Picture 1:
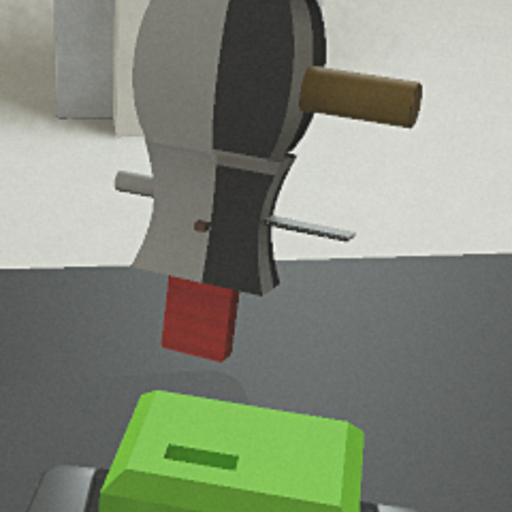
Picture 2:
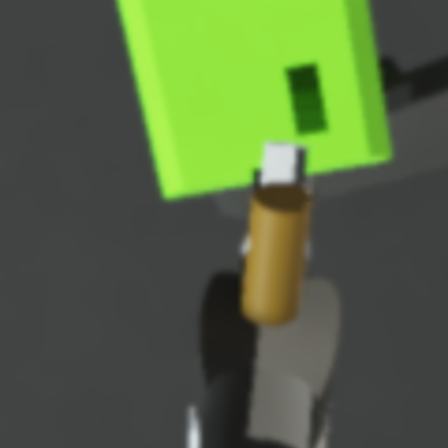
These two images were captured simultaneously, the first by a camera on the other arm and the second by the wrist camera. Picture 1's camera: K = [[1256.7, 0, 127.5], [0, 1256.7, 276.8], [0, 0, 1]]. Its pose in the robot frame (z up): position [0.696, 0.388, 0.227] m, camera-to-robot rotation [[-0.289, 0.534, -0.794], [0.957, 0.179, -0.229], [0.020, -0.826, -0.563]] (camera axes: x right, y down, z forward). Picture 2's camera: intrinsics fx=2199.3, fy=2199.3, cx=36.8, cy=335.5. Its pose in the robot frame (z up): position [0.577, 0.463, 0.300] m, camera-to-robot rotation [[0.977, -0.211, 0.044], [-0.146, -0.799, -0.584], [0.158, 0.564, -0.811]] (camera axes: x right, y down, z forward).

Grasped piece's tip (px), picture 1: (196, 352)
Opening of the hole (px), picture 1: (201, 457)
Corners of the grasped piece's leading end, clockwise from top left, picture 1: (160, 347), (170, 341), (231, 356), (222, 363)
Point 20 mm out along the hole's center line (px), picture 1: (224, 256)
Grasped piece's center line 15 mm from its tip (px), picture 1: (215, 192)
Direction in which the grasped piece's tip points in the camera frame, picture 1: [-0.10, 0.95, 0.29]
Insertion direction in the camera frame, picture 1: [-0.08, 0.92, 0.39]
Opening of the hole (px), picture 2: (306, 99)
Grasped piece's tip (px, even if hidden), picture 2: (283, 186)
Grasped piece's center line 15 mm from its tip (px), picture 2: (271, 300)
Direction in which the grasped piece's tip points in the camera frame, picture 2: [0.14, -0.61, 0.78]
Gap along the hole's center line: 9.2 mm
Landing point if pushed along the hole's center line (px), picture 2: (277, 125)
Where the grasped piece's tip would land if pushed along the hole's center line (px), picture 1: (186, 439)
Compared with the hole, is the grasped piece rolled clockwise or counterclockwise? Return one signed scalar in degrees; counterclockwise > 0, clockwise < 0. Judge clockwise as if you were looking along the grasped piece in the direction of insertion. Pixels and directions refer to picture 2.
-14
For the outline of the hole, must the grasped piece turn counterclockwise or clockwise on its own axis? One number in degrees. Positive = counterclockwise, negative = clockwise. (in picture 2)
14
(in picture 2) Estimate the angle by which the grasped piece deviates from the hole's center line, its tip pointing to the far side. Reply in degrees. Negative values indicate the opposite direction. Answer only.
-1
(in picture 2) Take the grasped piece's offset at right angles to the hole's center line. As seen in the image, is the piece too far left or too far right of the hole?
Too far left
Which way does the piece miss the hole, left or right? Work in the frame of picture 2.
left
